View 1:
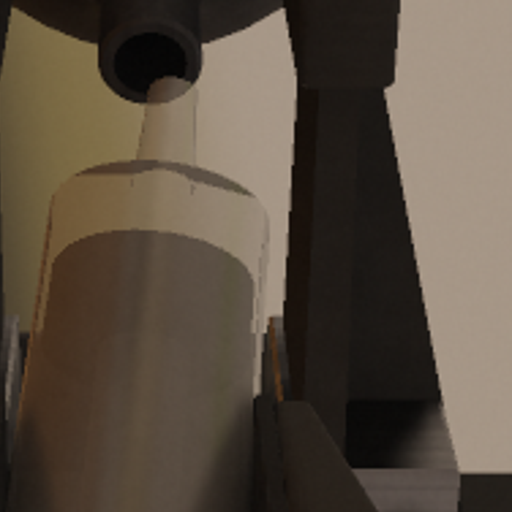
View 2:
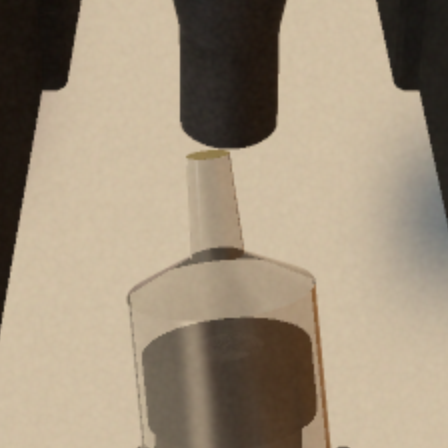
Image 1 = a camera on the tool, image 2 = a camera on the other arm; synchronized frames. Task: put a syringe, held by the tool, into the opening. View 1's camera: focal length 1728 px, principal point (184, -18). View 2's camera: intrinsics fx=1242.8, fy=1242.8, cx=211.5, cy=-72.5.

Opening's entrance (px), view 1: (150, 63)
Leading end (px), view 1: (173, 91)
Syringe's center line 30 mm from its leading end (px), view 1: (136, 436)
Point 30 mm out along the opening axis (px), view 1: (151, 300)
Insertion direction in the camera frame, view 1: [-0.02, -0.50, 0.87]
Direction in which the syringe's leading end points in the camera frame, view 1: [0.08, -0.78, 0.62]
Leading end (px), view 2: (207, 154)
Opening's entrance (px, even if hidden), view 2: (228, 124)
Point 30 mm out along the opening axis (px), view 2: (227, 381)
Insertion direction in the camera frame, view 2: [0.00, -0.92, -0.40]
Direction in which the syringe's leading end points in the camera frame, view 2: [-0.10, -1.00, -0.02]
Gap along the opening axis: 3 mm
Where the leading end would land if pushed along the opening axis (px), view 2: (207, 131)
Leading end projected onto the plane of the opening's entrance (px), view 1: (172, 74)
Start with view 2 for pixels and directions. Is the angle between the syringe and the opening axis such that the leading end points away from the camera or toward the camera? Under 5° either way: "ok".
Away
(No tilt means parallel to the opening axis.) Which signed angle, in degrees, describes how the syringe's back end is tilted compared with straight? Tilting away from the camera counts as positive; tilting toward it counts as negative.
-22°
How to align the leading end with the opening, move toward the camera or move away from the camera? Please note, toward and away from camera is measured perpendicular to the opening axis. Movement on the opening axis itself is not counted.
Away
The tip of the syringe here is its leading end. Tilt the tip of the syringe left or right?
Right
